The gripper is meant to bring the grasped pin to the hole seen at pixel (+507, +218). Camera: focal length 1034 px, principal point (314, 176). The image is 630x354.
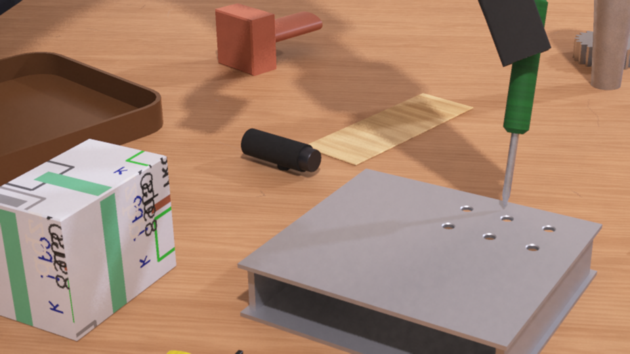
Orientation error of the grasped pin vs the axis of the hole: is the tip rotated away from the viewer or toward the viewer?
Toward
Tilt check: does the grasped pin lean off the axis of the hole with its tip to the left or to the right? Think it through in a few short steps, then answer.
Tip at (504, 207)
50 mm back along its center line: (522, 86)
If it were straight, that would be at (511, 93)
The difference has a component of 9.9 px to the right
At about 2.55 px/mm, that's 9.9 / 2.55 = 3.9 mm
Its tail end leans asin(3.9 / 50) = 4° that way, so its tip points to the left
Answer: Left
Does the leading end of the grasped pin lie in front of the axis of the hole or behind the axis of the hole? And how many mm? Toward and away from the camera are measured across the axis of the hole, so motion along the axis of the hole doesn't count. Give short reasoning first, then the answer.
Tip at (504, 207), hole at (507, 218)
Gap along the axis ≈ 1.2 mm
Pushed straight in, it lands at (504, 209)
Its miss has a component of 8.5 px away from the viewer
Scale that way ≈ 1.1 px/mm
Offset = 8.5 / 1.1 = 7.7 mm
Answer: Behind, 7.7 mm
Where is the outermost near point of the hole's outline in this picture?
(506, 221)
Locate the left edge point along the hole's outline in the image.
(501, 218)
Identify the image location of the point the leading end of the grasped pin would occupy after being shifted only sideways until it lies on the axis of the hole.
(507, 216)
